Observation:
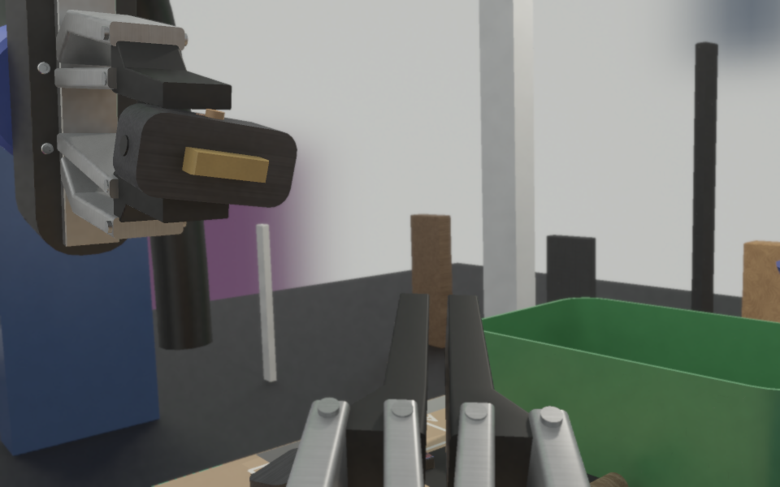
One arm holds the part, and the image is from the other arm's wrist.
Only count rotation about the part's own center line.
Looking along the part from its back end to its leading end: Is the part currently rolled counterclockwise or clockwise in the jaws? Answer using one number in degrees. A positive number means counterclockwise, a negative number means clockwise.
+8.2
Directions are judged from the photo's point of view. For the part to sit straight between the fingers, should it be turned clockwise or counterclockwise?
Counterclockwise
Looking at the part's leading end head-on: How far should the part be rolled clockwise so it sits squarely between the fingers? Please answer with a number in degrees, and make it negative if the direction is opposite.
-8.2
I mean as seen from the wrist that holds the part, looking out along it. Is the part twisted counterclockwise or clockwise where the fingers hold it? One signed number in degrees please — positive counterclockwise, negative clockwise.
+8.2
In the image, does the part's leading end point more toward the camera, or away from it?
Toward
